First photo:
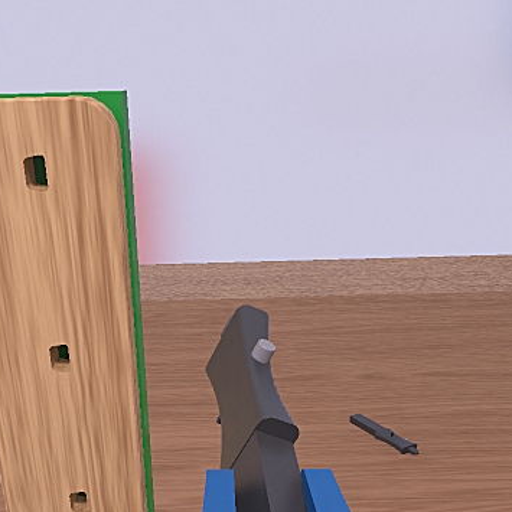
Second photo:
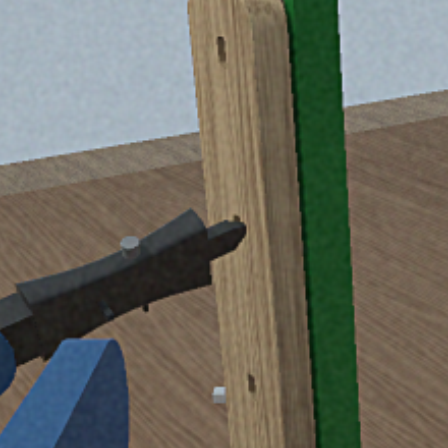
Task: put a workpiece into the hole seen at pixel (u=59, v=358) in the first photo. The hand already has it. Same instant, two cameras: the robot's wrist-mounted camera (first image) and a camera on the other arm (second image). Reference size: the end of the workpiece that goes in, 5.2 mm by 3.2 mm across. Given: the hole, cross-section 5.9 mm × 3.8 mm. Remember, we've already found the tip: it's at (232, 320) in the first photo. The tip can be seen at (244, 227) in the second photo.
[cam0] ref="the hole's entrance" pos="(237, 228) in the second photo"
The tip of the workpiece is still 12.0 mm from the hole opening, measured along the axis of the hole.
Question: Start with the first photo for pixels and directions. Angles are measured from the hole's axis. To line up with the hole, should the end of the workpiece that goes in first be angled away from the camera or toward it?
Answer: away

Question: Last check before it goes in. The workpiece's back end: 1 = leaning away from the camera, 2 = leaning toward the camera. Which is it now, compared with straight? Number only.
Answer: 1

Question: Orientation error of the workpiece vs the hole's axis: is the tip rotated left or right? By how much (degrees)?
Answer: Left, 8°

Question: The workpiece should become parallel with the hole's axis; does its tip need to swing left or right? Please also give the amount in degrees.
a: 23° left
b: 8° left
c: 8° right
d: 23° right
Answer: c

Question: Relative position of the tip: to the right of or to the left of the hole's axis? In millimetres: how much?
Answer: Right, 28.6 mm

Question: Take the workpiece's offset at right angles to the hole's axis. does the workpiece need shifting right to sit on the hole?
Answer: no

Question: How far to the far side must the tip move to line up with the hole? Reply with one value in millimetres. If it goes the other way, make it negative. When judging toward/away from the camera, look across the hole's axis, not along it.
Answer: 21.7

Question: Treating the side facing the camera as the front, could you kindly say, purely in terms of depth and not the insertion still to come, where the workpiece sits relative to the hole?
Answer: In front of it

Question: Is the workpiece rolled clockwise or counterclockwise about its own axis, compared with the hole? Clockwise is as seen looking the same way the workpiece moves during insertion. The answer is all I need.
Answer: Clockwise

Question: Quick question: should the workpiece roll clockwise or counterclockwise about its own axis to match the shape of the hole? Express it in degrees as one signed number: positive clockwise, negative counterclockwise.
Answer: -26
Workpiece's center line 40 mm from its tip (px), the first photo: (259, 471)
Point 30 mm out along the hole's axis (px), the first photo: (23, 424)
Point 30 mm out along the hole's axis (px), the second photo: (88, 258)
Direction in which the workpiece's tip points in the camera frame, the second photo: [0.83, -0.42, 0.37]
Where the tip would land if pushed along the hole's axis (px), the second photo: (309, 214)
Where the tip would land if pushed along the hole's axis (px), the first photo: (231, 301)

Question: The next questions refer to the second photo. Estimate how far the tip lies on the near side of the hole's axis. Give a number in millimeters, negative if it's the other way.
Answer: 35.8

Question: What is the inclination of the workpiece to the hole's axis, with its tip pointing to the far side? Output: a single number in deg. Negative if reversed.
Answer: 0
